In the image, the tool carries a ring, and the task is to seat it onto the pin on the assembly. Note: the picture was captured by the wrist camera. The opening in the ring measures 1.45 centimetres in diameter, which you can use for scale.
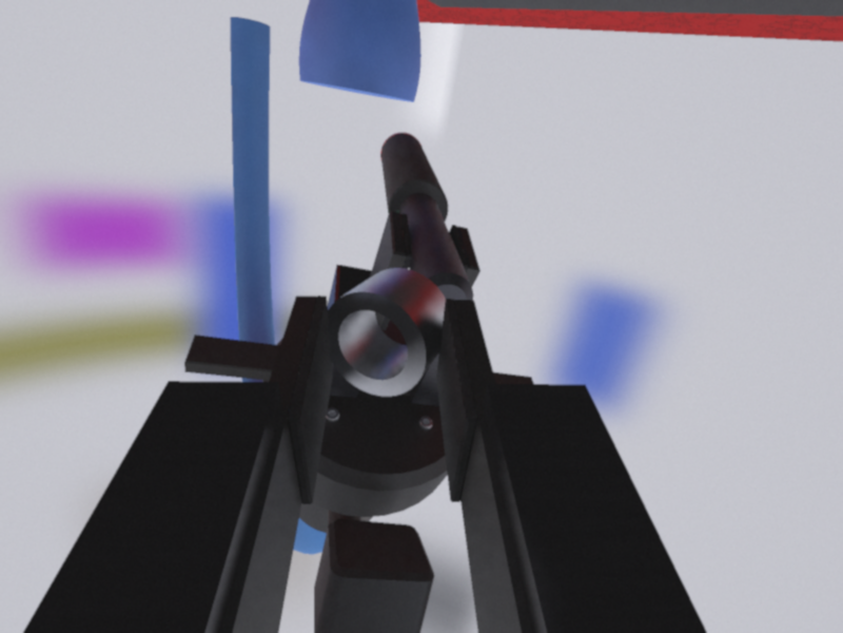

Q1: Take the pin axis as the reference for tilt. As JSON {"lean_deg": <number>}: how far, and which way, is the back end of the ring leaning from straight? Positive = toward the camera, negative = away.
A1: {"lean_deg": 15}
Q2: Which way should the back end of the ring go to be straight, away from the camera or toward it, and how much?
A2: Away from the camera, 15 degrees.
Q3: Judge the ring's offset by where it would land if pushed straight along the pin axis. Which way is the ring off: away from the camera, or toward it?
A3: toward
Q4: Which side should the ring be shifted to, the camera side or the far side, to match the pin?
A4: The far side, 3 mm.
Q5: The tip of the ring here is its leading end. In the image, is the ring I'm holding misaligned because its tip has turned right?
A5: Yes
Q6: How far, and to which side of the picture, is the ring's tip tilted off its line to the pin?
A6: 26° to the right
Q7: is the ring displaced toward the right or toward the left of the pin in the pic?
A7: toward the left
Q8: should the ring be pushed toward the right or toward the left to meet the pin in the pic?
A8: toward the right
